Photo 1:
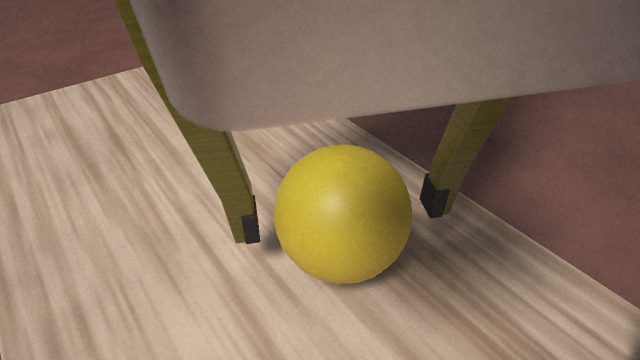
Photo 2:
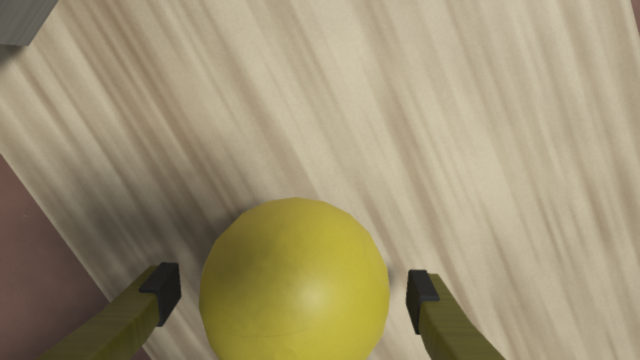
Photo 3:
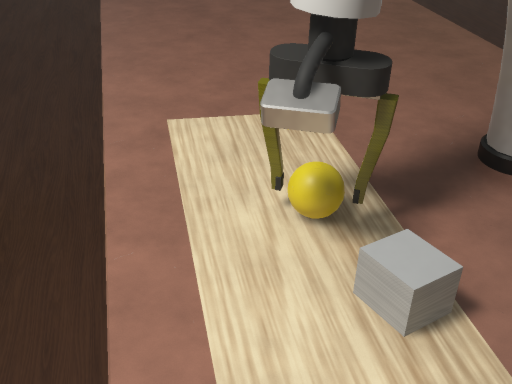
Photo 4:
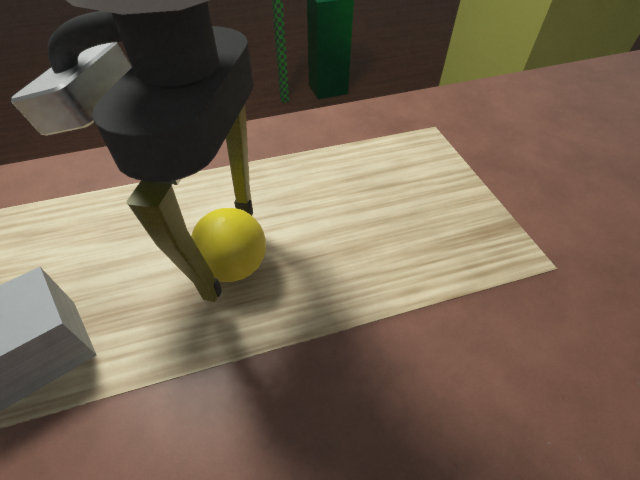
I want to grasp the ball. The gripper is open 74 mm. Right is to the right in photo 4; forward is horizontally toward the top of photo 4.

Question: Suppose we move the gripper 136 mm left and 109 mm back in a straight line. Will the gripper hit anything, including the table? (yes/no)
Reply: yes
